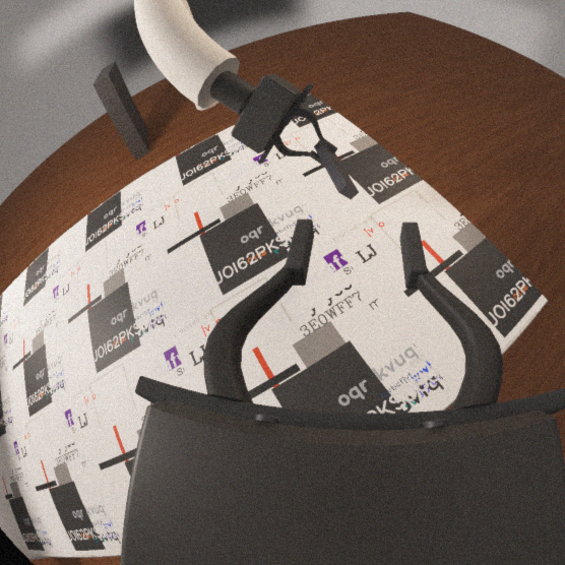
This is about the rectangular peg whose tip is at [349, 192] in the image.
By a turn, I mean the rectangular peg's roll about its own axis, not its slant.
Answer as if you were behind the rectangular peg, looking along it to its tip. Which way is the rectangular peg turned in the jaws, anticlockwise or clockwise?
anticlockwise
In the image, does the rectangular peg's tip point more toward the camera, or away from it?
toward
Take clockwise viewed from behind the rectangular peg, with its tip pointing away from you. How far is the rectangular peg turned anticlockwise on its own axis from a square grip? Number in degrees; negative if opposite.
10
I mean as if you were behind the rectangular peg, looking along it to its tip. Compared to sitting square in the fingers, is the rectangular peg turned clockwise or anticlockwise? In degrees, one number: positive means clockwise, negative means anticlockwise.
-10
